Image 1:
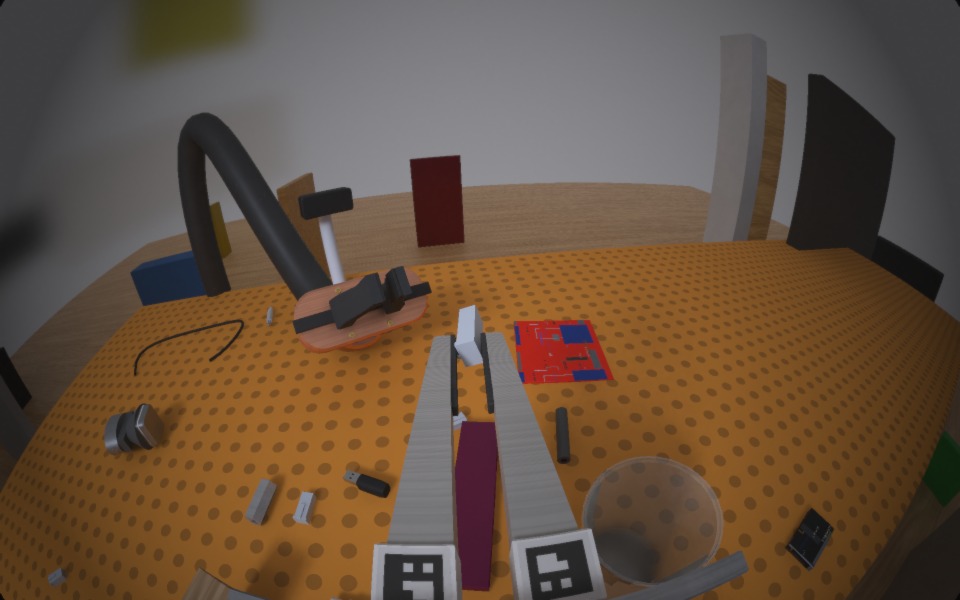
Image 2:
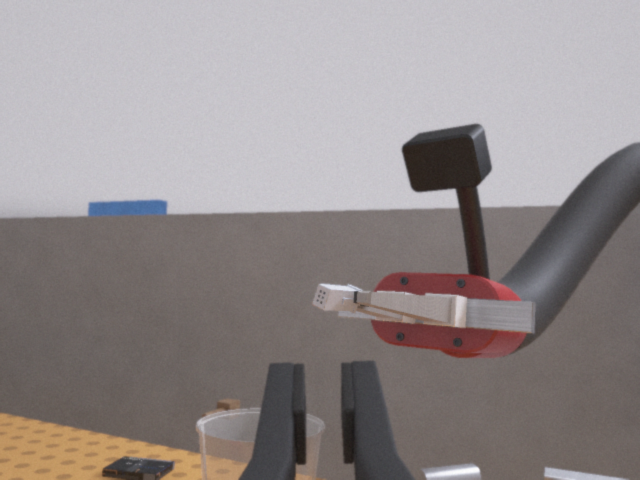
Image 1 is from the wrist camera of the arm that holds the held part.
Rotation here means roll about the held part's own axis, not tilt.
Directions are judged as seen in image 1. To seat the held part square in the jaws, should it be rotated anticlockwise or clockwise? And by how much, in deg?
Clockwise, 18 deg
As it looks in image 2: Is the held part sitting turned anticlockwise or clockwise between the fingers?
Clockwise
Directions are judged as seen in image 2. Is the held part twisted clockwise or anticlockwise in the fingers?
Clockwise
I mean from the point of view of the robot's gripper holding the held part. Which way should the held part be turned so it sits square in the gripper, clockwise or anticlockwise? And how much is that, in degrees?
Clockwise, 18 deg
